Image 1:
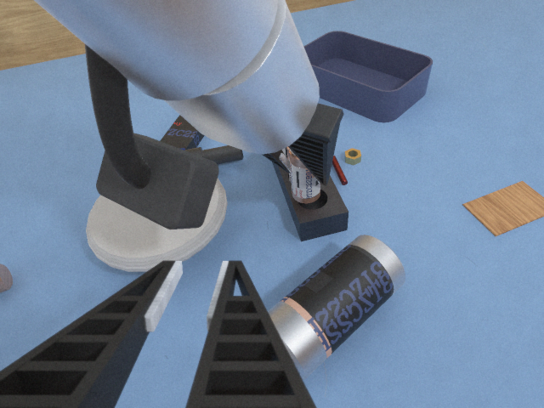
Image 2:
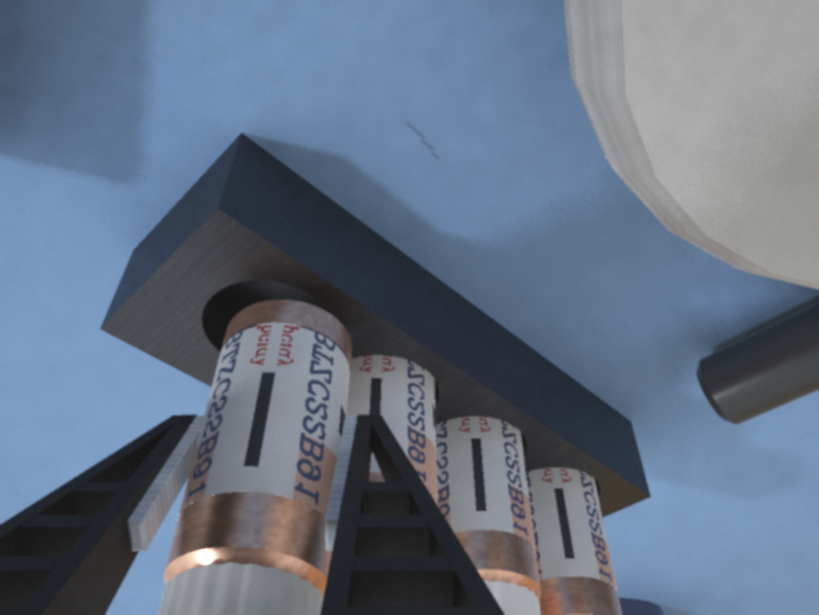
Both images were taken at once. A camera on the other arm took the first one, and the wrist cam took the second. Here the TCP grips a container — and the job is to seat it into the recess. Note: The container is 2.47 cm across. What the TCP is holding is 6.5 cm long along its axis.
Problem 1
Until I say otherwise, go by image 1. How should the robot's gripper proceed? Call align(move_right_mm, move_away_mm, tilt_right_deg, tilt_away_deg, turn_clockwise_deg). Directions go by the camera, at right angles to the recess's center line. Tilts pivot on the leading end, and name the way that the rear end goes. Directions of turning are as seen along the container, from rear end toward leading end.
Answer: align(5.1, -1.3, 0, 0, 0)

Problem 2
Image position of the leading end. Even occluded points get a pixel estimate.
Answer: [306, 194]

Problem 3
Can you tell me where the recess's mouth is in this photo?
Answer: [312, 198]

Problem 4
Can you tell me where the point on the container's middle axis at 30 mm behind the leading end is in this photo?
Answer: [305, 169]

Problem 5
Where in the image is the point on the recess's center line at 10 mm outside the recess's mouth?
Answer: [312, 190]

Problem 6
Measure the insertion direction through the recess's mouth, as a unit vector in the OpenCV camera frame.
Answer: [0.09, 0.68, 0.73]

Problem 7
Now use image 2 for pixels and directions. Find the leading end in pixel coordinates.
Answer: [290, 337]

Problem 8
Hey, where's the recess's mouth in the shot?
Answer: [268, 328]

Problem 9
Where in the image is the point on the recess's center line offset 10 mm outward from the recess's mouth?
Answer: [261, 365]

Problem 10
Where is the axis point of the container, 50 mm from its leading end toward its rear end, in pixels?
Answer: [249, 580]

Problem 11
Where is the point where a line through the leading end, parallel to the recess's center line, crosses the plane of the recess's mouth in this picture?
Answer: [292, 323]

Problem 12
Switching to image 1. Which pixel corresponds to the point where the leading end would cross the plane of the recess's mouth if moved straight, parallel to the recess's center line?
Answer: [306, 197]
